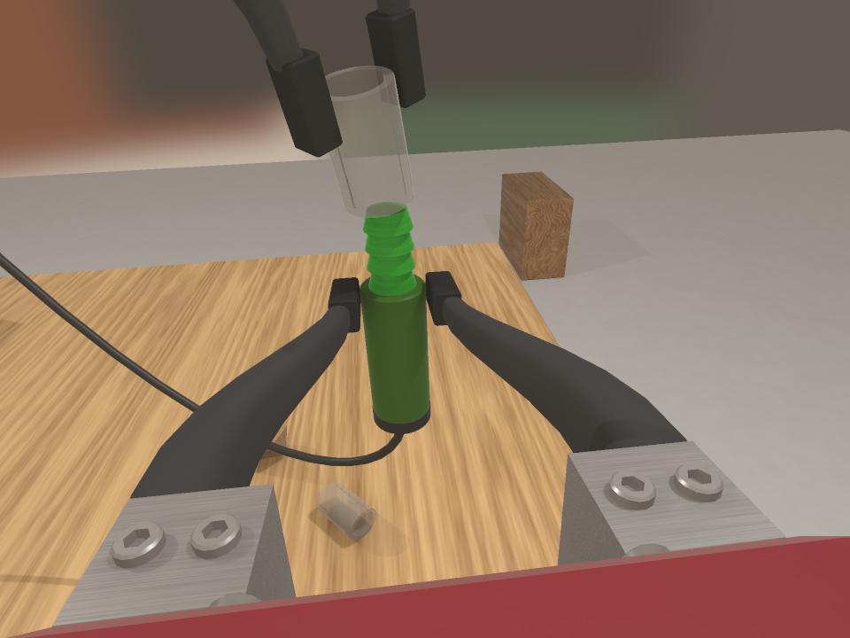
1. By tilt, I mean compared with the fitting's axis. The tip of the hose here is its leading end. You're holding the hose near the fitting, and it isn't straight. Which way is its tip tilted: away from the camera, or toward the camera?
away

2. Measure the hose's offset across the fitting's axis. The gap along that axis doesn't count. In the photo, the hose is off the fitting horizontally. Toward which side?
The left side

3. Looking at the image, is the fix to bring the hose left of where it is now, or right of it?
The fix is to bring it right.

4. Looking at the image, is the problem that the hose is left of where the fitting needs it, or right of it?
It's left of it.

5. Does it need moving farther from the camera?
Yes.

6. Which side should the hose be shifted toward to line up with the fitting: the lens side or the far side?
the far side

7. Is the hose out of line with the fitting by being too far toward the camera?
Yes

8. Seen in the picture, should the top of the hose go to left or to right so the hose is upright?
right
